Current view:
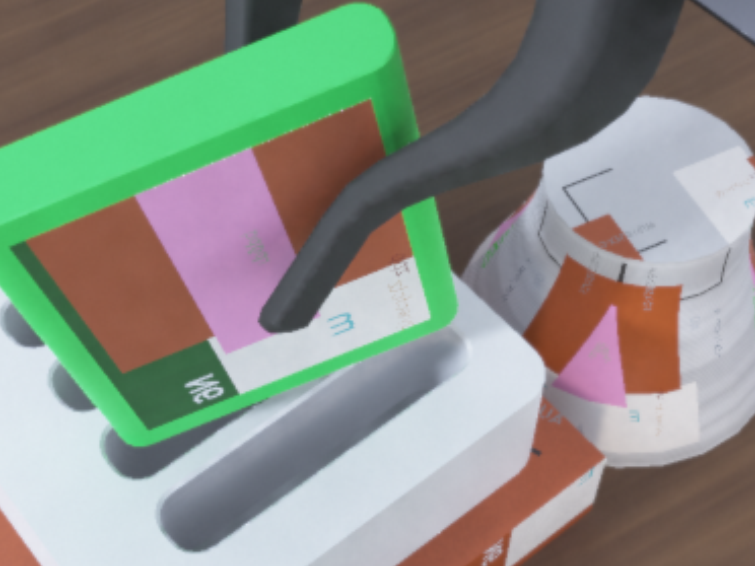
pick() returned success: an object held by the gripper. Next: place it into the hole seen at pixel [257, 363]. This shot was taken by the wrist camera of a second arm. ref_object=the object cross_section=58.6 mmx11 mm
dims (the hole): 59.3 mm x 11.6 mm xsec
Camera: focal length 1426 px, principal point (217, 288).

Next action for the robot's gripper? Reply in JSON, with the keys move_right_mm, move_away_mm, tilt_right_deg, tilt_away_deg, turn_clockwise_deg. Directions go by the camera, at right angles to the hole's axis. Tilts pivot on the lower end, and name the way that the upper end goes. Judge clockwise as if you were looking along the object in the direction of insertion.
{"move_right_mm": -4.4, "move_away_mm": 4.0, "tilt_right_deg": 10, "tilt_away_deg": 5, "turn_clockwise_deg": -20}

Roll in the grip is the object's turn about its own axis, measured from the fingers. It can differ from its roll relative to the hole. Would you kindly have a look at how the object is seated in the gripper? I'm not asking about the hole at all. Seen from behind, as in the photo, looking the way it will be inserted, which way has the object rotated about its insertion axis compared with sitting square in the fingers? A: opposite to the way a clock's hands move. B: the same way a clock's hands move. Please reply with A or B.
B

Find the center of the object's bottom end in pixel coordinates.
(284, 359)

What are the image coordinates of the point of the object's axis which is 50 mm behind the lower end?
(204, 198)

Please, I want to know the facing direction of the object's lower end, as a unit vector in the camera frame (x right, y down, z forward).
[0.25, 0.47, 0.85]

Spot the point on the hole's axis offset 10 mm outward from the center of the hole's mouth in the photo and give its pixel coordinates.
(254, 331)

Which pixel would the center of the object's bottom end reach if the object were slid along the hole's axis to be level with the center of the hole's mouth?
(286, 381)

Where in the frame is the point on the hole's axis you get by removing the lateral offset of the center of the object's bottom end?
(255, 341)
